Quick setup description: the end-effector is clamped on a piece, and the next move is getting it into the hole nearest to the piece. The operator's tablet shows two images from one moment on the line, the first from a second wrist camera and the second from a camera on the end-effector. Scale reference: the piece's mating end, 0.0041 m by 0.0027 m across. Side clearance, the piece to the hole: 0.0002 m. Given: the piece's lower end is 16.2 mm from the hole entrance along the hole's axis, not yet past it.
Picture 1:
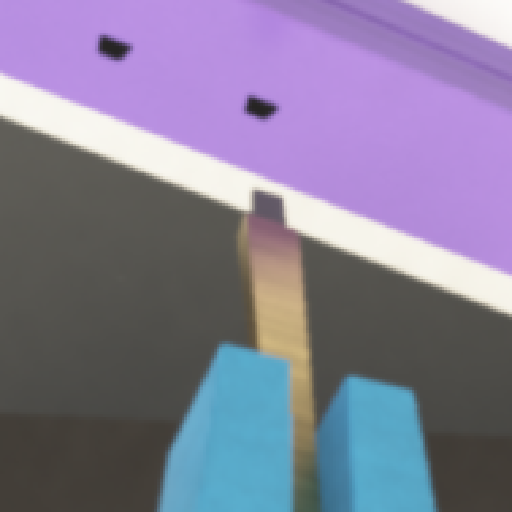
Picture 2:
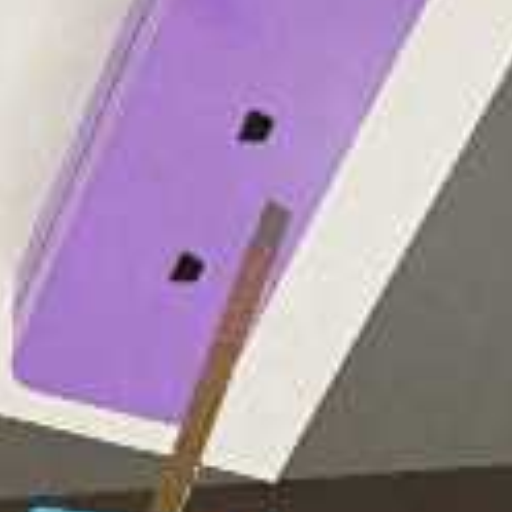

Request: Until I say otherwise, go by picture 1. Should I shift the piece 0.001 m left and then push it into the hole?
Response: Not yet. Swing the piece's back end 3° left and 19° farther from the camera, pivoting on its tip. Turn it 8° clockwise, as seen from its back end. Then make that move, and guide it straight in.
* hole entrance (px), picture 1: [259, 108]
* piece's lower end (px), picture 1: [264, 201]
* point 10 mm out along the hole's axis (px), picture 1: [257, 162]
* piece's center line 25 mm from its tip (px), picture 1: [274, 307]
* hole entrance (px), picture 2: [256, 128]
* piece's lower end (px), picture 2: [275, 218]
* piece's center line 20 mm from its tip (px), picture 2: [224, 355]
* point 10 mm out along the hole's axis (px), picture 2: [266, 186]
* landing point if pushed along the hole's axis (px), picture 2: [259, 120]
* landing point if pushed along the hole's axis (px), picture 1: [266, 110]
